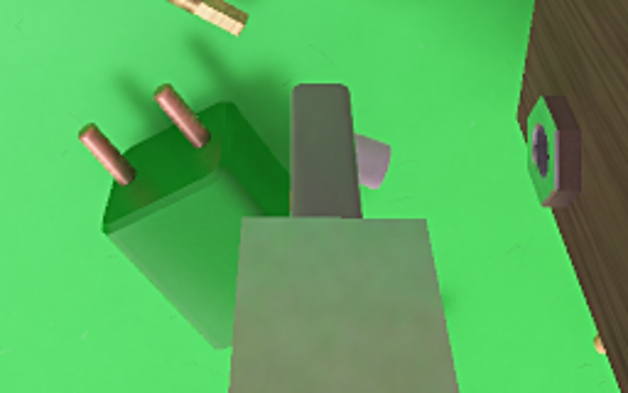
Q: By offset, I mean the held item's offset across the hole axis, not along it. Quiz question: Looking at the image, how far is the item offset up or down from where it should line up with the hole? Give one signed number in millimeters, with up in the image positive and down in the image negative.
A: -2.6 mm
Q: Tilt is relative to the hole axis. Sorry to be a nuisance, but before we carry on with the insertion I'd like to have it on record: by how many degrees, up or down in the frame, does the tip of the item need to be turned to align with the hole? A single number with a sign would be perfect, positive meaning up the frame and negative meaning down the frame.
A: +18°
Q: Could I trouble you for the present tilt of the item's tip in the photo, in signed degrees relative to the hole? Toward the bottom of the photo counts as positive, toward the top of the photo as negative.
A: +18°
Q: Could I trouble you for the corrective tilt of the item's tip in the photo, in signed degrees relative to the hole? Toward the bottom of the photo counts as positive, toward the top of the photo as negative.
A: -18°
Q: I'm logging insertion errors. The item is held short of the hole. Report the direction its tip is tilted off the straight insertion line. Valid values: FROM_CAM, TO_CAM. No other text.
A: FROM_CAM
